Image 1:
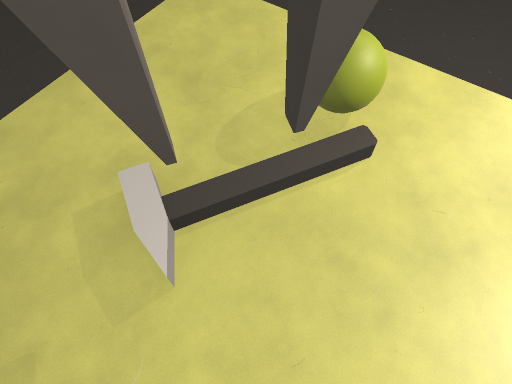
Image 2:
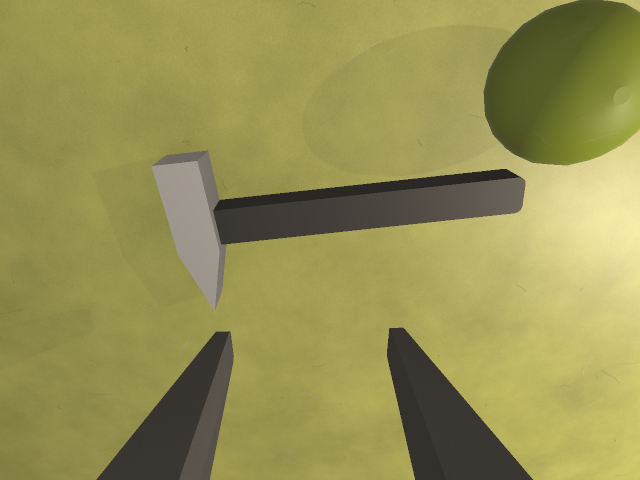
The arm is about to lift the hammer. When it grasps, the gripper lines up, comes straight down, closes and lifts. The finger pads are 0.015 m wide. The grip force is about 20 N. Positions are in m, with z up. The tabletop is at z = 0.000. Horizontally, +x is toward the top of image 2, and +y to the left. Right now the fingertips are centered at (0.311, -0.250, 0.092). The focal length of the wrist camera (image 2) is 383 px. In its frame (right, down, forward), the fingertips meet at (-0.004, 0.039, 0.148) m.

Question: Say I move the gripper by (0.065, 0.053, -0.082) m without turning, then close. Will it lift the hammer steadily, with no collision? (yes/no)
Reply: no
